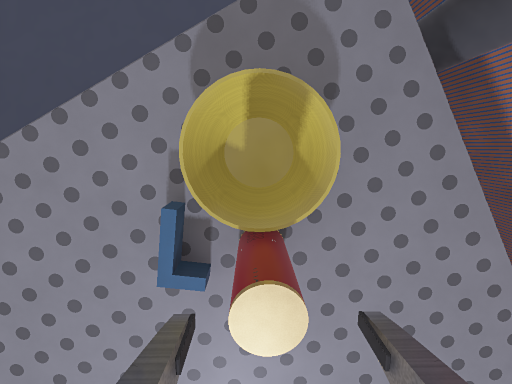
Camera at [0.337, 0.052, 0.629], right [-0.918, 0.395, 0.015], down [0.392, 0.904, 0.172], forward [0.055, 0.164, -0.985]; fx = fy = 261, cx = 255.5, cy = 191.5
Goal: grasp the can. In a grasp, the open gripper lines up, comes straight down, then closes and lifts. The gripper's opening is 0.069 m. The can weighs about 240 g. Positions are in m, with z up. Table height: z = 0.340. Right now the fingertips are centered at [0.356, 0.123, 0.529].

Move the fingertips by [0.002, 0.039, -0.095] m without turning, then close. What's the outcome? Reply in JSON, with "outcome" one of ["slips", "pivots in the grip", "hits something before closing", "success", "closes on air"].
{"outcome": "hits something before closing"}

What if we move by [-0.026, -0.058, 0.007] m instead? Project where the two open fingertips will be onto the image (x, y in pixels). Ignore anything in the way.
[186, 172] and [379, 171]

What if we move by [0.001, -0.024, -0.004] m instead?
[171, 267] and [332, 265]

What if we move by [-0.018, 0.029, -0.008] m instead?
[260, 346] and [406, 344]

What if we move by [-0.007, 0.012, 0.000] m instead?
[221, 338] and [381, 335]
